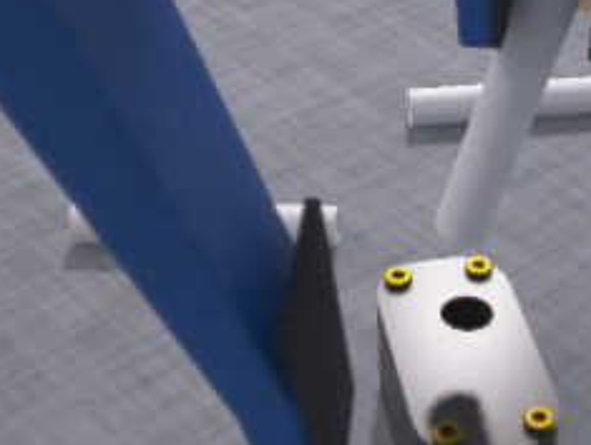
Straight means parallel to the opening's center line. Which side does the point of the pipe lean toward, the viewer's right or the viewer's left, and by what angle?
The viewer's left, 15°
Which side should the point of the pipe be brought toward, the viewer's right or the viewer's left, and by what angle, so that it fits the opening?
The viewer's right, 15°
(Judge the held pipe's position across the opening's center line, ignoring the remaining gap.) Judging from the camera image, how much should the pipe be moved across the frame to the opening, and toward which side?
1.8 mm toward the right
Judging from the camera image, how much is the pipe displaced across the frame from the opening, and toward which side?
1.8 mm toward the left
